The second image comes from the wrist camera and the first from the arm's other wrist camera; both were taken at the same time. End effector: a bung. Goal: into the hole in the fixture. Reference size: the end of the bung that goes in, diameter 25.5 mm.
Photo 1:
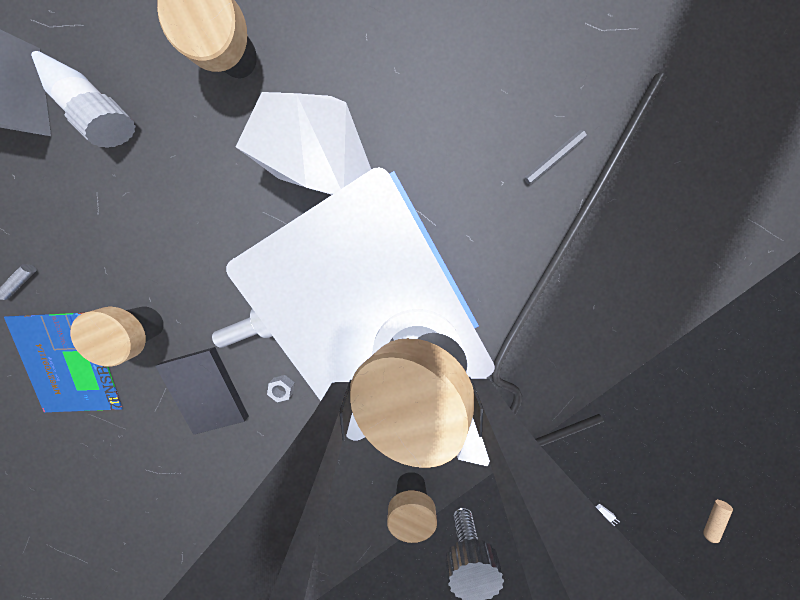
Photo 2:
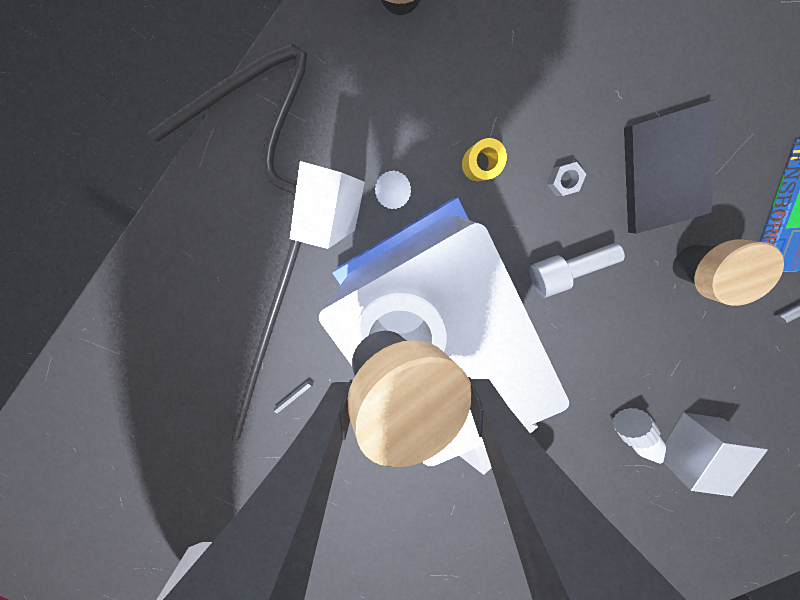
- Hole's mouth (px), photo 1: x=417, y=355
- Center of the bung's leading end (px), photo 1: x=437, y=360
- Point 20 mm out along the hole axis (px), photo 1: x=419, y=380
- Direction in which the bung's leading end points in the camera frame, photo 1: [0.39, -0.24, 0.89]
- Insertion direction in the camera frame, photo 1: [0.02, -0.26, 0.97]
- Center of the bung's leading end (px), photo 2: x=381, y=358
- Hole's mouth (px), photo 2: x=400, y=340
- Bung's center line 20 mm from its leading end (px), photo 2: x=400, y=387
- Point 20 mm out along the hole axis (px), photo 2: x=399, y=366
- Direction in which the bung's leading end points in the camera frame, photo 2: [-0.37, -0.30, 0.88]
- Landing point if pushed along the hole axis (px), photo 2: x=383, y=345
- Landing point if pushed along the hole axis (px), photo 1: x=434, y=349

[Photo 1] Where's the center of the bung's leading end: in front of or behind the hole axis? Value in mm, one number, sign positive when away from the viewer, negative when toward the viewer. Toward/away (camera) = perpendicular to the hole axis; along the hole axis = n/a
-1.3

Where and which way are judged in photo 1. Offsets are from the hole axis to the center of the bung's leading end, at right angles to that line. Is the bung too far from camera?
No

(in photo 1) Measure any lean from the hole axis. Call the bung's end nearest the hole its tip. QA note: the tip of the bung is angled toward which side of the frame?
Right

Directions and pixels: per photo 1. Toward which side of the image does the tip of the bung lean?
Right

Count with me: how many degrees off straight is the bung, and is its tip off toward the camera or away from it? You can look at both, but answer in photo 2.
3 degrees, away from the camera.

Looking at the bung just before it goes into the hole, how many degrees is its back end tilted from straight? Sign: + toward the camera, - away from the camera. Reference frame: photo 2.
+3°

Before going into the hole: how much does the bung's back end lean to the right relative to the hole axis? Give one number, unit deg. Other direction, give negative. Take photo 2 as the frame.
22
